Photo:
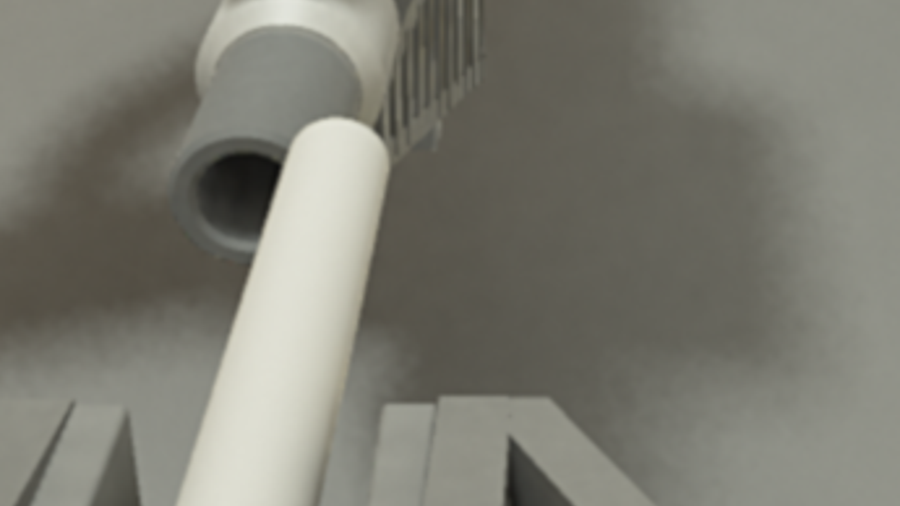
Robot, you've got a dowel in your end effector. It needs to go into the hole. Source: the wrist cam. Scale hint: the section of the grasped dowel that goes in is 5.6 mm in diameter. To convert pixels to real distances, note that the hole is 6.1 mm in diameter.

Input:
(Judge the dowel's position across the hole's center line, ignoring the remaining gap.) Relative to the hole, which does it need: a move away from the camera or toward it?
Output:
away
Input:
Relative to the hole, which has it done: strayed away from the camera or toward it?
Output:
toward
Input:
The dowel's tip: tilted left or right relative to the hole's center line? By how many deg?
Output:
0°
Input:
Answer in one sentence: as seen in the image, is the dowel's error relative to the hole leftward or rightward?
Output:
Its error is rightward.
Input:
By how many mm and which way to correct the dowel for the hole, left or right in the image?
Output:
4.2 mm left
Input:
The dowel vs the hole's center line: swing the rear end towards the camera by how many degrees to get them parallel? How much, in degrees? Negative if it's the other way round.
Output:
0
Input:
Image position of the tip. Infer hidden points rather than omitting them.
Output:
(338,162)
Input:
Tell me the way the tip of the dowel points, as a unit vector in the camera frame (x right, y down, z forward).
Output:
[-0.03, -0.39, 0.92]
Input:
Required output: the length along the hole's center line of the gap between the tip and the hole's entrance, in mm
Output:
1.5 mm
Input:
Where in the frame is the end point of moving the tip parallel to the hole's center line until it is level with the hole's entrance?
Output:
(342,147)
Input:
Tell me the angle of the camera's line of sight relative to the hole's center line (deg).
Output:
35°
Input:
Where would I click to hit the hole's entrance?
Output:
(248,201)
